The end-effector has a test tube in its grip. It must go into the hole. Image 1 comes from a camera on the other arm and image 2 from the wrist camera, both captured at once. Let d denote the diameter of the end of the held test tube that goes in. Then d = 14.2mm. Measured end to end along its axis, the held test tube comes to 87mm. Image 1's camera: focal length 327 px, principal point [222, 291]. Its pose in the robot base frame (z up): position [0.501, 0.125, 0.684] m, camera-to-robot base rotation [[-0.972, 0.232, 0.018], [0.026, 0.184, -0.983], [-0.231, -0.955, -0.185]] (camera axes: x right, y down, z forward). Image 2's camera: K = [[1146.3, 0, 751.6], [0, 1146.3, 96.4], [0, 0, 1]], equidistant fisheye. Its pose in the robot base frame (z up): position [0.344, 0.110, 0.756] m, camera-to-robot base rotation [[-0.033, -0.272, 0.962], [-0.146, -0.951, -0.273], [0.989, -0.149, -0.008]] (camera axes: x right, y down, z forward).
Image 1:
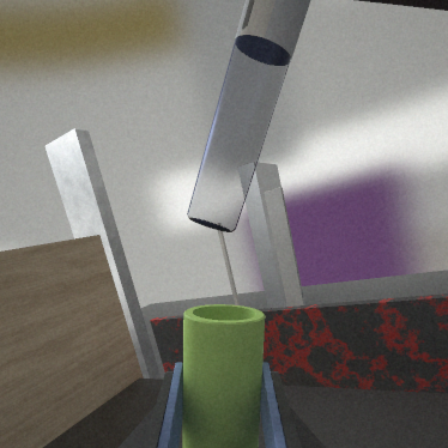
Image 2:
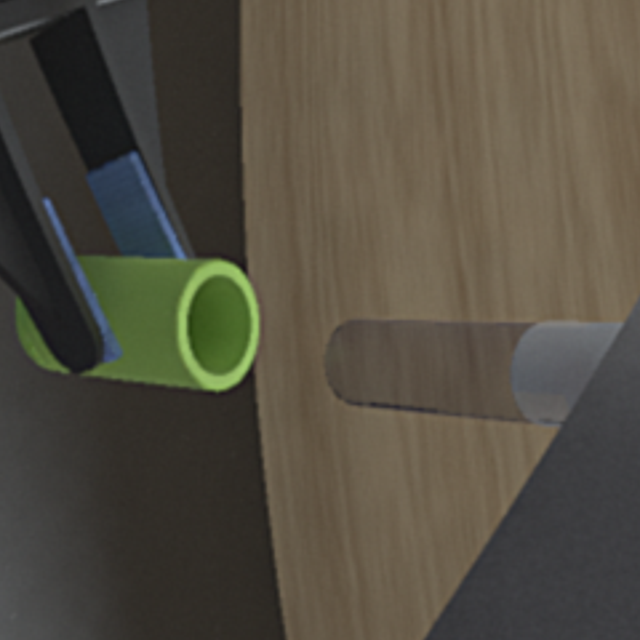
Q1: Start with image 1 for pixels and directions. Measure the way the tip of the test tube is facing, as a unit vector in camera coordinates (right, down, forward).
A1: [-0.30, 0.91, 0.30]
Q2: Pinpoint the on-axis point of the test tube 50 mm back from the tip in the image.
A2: [272, 18]
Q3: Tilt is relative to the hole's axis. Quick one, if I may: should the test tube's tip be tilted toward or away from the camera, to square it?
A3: Toward
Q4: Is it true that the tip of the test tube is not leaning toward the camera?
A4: Yes
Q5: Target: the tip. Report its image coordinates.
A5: [210, 224]
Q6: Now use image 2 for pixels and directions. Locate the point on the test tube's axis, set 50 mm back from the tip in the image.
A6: [586, 375]
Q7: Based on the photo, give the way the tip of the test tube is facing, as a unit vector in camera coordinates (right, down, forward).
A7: [-0.84, 0.12, 0.53]
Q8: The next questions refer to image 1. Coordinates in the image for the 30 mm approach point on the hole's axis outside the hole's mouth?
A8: [227, 196]
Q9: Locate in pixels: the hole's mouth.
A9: [224, 312]
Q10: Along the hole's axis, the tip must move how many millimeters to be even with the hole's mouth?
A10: 23.2 mm
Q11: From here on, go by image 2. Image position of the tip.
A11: [355, 361]
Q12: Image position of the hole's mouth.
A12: [220, 325]
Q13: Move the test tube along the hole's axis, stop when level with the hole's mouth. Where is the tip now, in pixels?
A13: [247, 354]
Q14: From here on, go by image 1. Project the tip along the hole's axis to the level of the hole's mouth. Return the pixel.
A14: [208, 306]
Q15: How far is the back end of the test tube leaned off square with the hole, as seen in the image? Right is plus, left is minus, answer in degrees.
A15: 16°
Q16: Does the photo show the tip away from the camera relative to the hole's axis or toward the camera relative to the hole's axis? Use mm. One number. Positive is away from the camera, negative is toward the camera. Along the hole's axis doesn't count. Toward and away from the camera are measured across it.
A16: 7.7
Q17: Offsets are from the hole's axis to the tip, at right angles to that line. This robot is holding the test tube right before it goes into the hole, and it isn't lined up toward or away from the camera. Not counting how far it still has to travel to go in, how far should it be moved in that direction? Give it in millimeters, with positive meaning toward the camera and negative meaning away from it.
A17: +7.7 mm
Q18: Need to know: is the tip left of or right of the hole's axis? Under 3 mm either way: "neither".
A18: Left
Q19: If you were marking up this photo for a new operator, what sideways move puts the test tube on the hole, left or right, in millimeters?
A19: Right, 4.4 mm
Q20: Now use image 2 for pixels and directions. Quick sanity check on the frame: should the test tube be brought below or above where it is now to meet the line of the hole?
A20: Above
